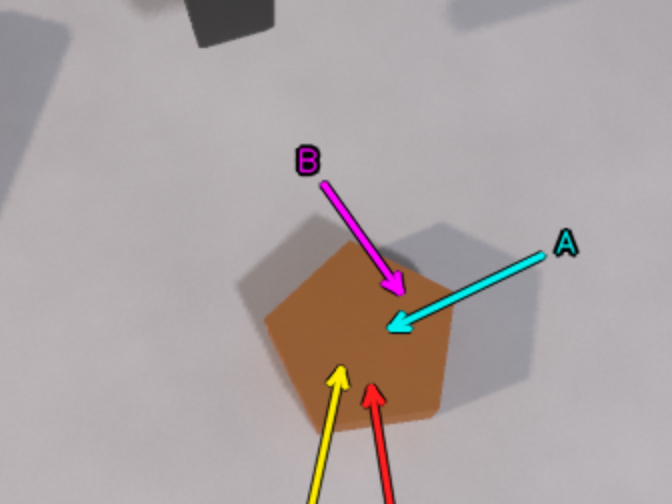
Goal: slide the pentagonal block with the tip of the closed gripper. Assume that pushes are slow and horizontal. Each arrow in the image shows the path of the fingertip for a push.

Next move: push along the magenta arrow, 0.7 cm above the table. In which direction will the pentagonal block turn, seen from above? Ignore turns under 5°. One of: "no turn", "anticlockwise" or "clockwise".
clockwise
